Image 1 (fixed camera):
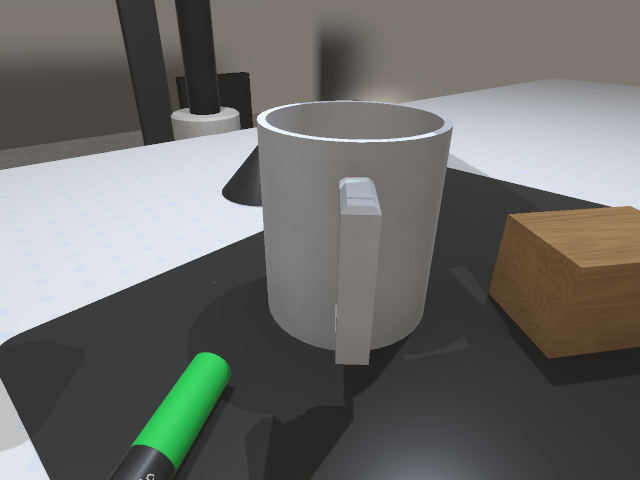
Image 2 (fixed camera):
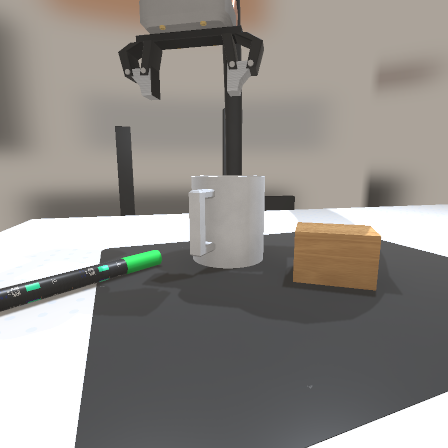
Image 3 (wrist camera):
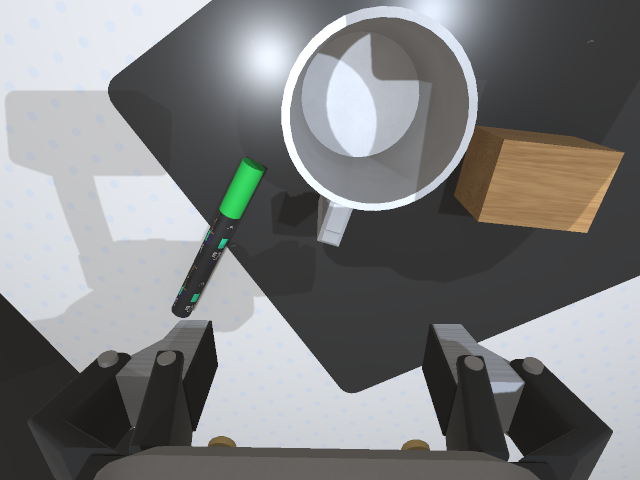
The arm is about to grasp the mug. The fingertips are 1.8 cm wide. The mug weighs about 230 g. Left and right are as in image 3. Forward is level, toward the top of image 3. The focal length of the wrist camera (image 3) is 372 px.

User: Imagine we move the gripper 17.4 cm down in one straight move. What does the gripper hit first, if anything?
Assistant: The mug
